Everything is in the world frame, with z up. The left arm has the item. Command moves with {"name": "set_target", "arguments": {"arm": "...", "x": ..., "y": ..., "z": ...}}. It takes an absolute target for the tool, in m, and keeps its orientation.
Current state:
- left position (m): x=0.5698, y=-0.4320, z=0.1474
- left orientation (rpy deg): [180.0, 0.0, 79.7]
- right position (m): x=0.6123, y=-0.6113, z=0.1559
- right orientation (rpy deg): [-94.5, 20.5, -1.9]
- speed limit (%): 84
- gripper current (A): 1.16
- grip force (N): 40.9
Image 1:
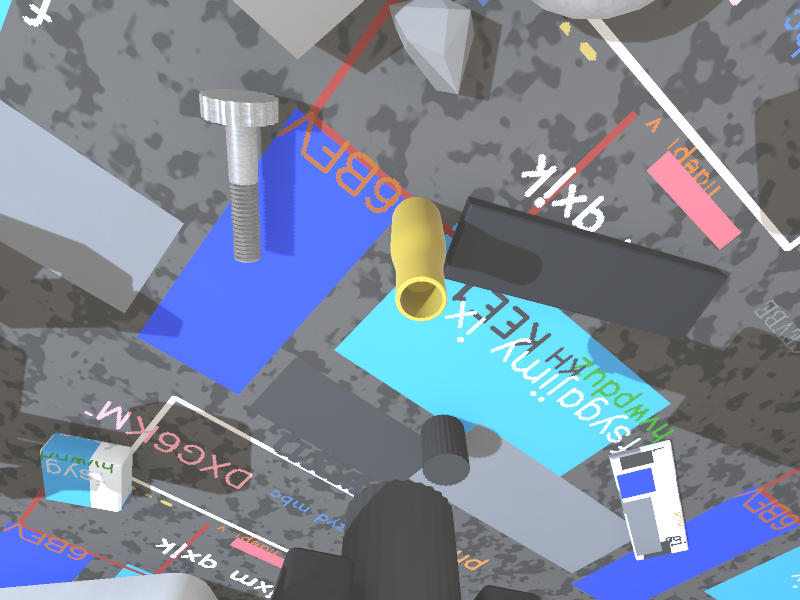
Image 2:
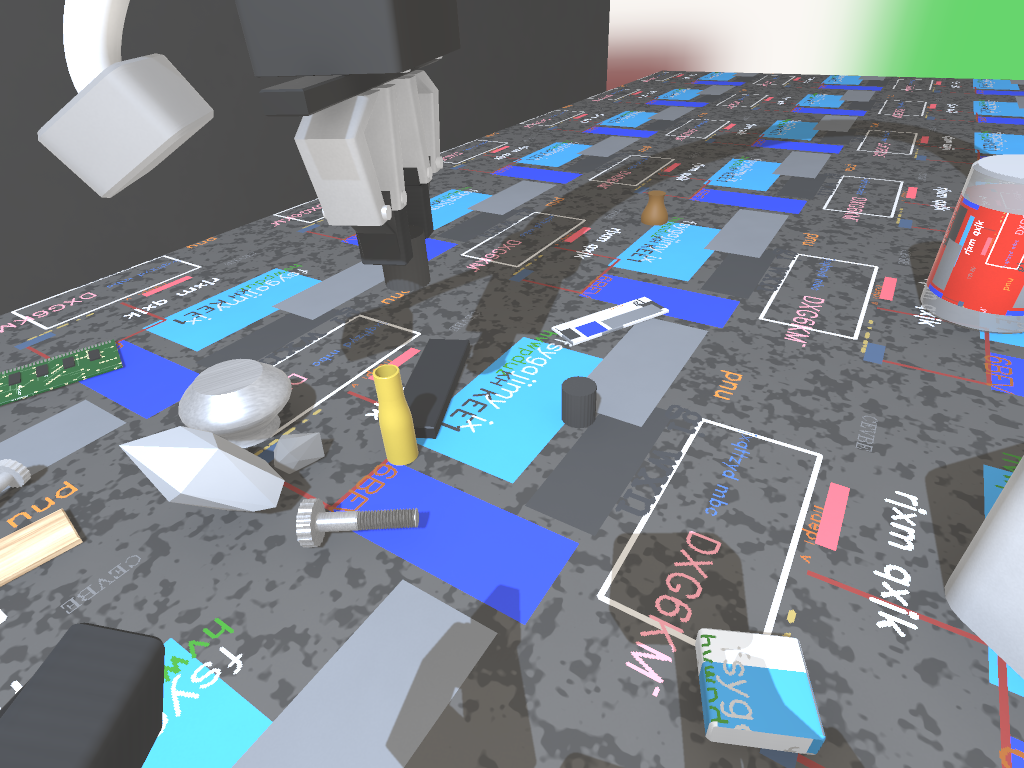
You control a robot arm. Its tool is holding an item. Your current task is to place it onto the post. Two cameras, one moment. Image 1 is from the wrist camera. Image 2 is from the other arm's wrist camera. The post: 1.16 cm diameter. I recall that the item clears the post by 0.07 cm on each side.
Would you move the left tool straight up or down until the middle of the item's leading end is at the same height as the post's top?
{"name": "set_target", "arguments": {"arm": "left", "x": 0.5698, "y": -0.4320, "z": 0.1048}}

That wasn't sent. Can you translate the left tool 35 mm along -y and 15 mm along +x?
{"name": "set_target", "arguments": {"arm": "left", "x": 0.5848, "y": -0.4670, "z": 0.1474}}

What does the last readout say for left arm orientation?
[180.0, 0.0, 79.7]
